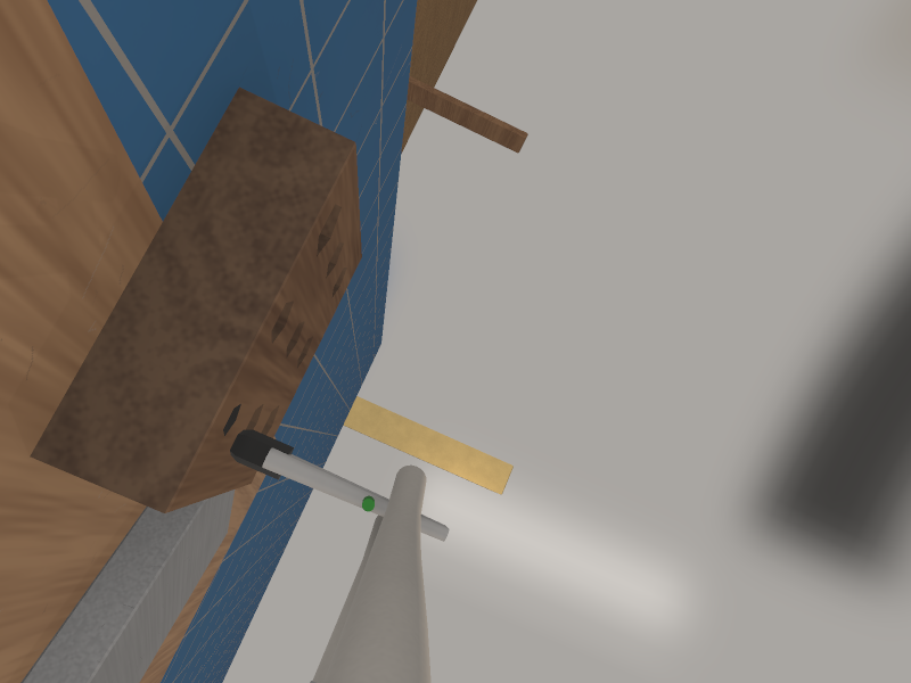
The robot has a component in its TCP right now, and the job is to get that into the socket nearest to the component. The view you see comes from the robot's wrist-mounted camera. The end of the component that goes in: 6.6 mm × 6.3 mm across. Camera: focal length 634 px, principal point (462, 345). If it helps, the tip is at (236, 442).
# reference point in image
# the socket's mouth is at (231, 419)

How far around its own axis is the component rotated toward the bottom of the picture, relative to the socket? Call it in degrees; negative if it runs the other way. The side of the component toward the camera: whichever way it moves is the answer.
-1
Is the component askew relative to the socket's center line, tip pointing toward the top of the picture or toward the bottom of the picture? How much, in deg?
0°
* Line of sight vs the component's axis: 79°
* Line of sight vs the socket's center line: 78°
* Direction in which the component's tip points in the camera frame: [-0.91, -0.42, -0.06]
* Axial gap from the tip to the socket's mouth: 2 mm
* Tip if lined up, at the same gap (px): (244, 424)
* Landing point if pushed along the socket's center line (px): (223, 437)
